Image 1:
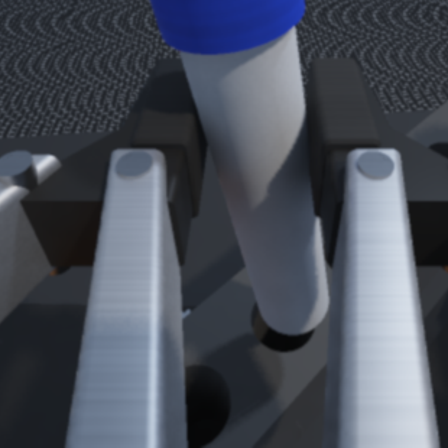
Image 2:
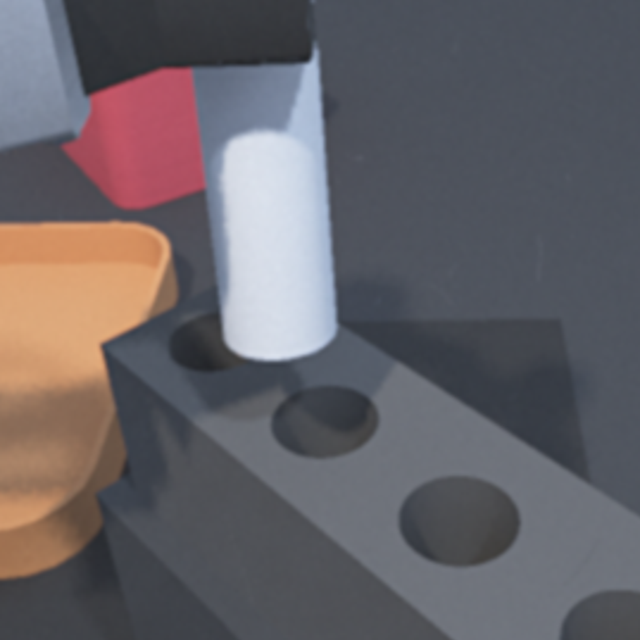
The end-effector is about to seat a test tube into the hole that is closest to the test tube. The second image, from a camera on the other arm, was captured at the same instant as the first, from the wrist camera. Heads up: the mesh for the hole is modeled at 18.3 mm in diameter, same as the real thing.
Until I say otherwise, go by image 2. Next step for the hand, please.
Tilt the test tube's top 9° to the near side, pivoting on its tip. Shift the test tube 5.6 mm right and 1.1 mm to the far side. Then slide it straight in.
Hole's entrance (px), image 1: (283, 318)
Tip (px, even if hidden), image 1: (293, 300)
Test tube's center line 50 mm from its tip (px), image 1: (262, 157)
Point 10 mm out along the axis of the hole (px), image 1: (284, 299)
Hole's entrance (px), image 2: (324, 420)
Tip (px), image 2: (281, 337)
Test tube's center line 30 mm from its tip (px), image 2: (263, 151)
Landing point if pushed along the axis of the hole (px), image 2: (292, 428)
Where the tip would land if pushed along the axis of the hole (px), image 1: (290, 338)

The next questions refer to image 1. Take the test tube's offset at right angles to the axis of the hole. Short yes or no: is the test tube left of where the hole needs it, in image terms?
No

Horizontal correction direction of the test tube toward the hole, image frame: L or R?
L

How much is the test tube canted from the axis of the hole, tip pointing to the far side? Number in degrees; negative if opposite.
1

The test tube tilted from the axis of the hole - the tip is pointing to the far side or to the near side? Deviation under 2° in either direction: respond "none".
none
